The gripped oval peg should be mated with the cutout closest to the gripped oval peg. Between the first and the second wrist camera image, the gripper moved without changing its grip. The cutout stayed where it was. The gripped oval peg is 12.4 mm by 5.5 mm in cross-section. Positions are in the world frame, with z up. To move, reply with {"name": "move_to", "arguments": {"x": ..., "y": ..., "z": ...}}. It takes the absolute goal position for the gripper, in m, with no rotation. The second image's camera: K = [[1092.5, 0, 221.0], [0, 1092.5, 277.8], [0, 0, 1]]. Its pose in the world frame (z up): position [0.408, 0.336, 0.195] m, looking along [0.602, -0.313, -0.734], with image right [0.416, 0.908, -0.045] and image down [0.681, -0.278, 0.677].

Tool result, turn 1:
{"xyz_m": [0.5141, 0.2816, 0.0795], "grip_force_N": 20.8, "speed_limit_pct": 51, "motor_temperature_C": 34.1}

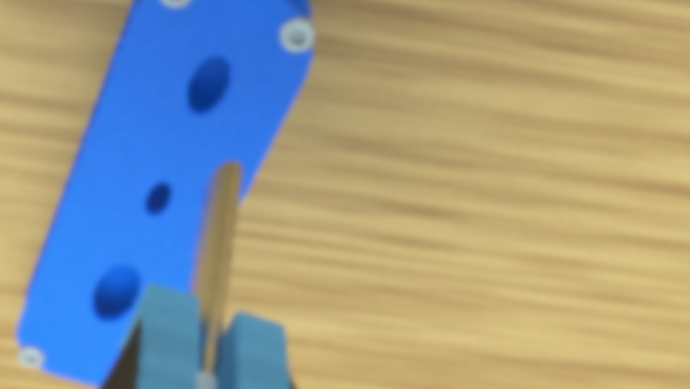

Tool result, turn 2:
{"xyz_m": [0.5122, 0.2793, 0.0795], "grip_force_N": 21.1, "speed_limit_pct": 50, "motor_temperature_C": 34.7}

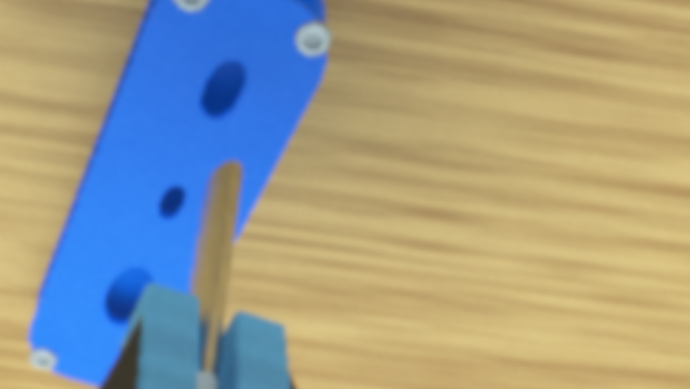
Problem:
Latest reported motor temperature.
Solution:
34.7 C

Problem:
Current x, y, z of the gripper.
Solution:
[0.5122, 0.2793, 0.0795]
